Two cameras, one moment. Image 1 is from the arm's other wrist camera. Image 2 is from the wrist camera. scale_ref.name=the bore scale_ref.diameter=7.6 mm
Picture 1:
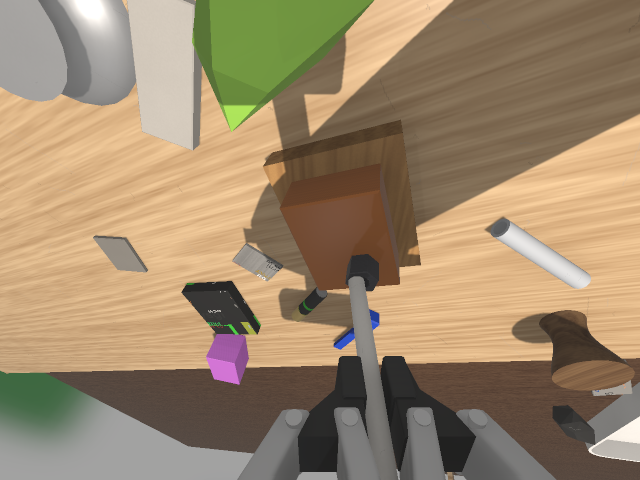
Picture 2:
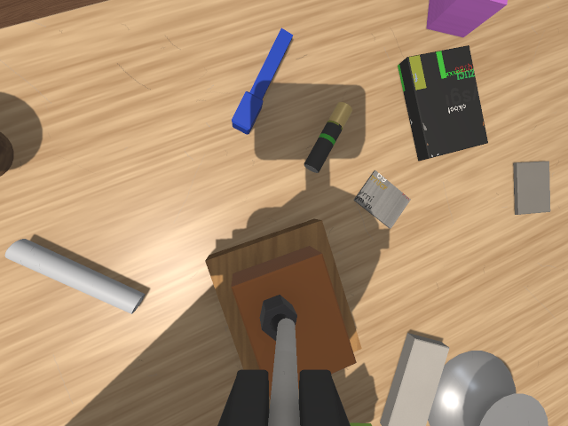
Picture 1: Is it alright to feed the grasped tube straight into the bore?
Not yet. Tilt the grasped tube's rear end 11° left, pivoting on its tip. Move the grasped tube 2.5 mm right and 1.6 mm farther from the camera. Then guide it straight in.
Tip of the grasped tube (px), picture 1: (356, 281)
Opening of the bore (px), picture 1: (361, 282)
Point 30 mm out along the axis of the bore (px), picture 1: (357, 341)
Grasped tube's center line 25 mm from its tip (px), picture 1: (363, 330)
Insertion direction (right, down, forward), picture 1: [0.16, -0.66, 0.74]
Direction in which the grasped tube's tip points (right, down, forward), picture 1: [-0.02, -0.67, 0.74]
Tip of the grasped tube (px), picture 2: (286, 327)
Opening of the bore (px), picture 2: (279, 323)
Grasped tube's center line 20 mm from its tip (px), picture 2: (285, 354)
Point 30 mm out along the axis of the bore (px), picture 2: (294, 368)
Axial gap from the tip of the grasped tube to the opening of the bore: 0.8 mm
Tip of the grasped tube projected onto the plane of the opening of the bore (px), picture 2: (286, 326)
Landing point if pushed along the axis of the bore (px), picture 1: (356, 280)

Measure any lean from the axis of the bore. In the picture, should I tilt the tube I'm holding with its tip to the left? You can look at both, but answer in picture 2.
Yes

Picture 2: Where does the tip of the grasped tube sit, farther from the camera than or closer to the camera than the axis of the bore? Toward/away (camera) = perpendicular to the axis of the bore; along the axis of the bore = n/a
Farther

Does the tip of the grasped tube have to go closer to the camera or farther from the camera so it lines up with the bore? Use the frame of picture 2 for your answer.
Closer
